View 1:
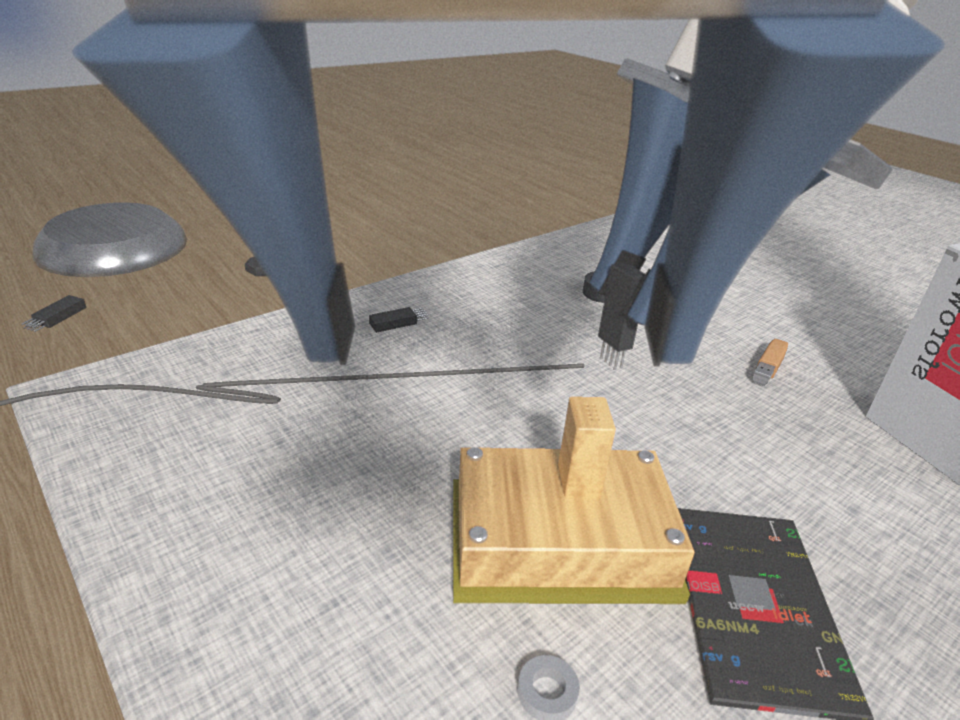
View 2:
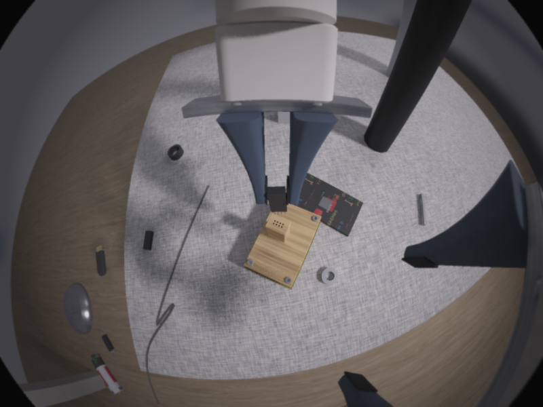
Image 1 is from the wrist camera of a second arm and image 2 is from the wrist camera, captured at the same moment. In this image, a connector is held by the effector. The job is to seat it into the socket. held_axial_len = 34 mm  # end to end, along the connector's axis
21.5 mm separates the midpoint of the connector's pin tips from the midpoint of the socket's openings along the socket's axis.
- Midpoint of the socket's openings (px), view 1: [591, 412]
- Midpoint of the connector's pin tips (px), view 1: [610, 363]
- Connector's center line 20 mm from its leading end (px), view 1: [621, 309]
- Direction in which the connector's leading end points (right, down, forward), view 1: [-0.08, 0.87, 0.50]
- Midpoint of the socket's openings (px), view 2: [278, 223]
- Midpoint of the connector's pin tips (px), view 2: [279, 212]
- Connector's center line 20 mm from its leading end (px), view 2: [277, 200]
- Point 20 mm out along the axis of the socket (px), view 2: [277, 216]
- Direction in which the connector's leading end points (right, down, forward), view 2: [0.11, 0.43, 0.90]
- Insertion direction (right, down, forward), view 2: [0.06, 0.39, 0.92]
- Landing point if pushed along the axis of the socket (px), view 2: [280, 221]
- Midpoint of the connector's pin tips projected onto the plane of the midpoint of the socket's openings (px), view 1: [600, 413]
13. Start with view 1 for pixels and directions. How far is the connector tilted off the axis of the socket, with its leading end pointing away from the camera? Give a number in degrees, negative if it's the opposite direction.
-4
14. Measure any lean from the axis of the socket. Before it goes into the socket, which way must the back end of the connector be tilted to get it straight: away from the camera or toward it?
The back end must be tilted 4° toward the camera.
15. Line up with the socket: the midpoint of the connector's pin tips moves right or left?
Left
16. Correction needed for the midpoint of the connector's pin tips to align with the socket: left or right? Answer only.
Left
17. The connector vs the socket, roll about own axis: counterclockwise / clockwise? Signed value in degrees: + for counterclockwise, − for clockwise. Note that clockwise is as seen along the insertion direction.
+24
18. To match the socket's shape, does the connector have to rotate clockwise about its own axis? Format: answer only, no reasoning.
Yes
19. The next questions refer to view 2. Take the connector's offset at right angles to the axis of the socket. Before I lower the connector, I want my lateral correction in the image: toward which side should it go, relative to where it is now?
The left.
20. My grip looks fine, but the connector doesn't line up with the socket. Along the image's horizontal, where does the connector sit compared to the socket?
To the right of it.
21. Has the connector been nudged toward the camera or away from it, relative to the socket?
Away from it
